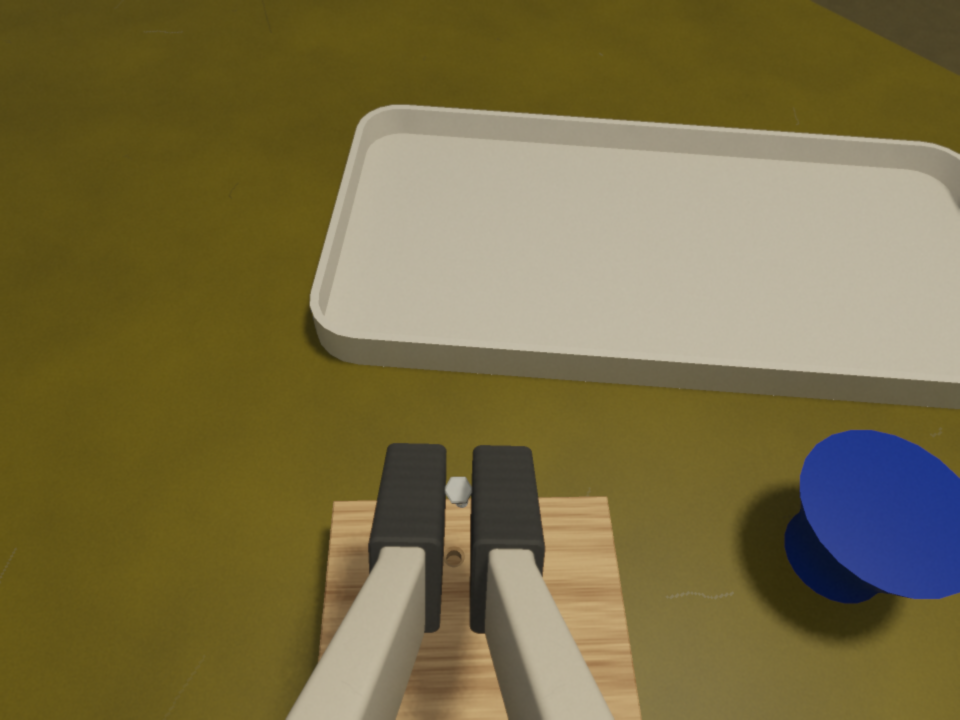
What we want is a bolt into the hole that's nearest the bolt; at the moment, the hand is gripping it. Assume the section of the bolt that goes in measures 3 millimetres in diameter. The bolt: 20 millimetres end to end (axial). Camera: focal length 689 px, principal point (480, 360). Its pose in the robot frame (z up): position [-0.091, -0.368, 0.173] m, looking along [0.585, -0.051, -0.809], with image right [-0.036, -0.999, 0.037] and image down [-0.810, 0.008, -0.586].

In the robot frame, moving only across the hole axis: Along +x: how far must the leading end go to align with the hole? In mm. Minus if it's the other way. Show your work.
Move right ≈ -1.3 mm, along [-0.04, -1.00, 0.00]
Move to the far side ≈ -4.1 mm, along [1.00, -0.04, 0.00]
x: -1.3 × -0.04 + -4.1 × 1.0 = -4.0 mm
=> -4.0
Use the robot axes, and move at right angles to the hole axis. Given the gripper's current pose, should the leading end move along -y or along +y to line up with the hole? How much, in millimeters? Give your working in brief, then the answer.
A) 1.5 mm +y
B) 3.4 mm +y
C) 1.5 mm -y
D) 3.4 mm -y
Move right ≈ -1.3 mm, along [-0.04, -1.00, 0.00]
Move to the far side ≈ -4.1 mm, along [1.00, -0.04, 0.00]
y: -1.3 × -1.0 + -4.1 × -0.04 = 1.5 mm
=> A
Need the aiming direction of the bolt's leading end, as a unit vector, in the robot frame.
[0.31, -0.05, -0.95]
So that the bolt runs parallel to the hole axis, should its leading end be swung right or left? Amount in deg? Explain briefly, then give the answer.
Leading end at (461, 501)
10 mm back along its center line: (460, 495)
If it were straight, that would be at (462, 479)
The difference has a component of 1.9 px left
At about 5.06 px/mm, that's 1.9 / 5.06 = 0.4 mm
Its rear end leans asin(0.4 / 10) = 2° that way, so its leading end points right
=> 2 degrees left
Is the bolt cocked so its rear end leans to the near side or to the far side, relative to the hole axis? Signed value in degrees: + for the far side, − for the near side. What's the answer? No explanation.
-18
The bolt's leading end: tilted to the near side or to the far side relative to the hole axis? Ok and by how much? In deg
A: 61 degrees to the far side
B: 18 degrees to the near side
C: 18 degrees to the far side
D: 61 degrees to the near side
C
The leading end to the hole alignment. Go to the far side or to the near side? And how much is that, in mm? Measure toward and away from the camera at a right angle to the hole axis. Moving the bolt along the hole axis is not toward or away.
4.1 mm to the near side
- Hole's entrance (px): (454, 556)
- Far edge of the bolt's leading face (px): (461, 493)
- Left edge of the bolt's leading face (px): (454, 500)
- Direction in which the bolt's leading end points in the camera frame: [0.01, 0.30, 0.95]
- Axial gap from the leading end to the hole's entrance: 21.6 mm
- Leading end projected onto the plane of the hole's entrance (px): (460, 539)
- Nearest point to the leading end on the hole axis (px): (454, 519)
